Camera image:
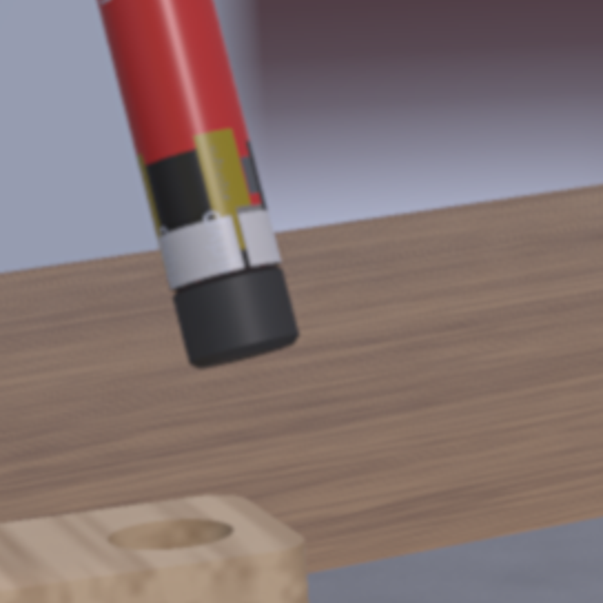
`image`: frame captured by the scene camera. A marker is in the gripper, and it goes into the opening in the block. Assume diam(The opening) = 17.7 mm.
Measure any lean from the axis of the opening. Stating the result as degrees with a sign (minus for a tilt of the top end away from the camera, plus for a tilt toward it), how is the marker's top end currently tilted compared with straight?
-14°
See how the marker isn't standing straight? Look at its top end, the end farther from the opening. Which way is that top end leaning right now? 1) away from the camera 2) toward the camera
1
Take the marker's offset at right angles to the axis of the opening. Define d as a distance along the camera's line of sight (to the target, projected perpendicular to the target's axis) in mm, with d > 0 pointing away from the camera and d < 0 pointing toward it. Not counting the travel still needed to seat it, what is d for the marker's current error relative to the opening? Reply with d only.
-10.1
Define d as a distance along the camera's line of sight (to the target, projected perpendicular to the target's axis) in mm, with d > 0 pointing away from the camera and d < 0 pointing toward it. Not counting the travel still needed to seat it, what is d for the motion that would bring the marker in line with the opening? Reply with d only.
10.1
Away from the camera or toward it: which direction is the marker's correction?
Away from the camera.
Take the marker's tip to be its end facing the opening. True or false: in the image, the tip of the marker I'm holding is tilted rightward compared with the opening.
True
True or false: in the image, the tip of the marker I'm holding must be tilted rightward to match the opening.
False
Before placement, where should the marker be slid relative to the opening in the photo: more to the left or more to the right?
It should be slid more to the left.
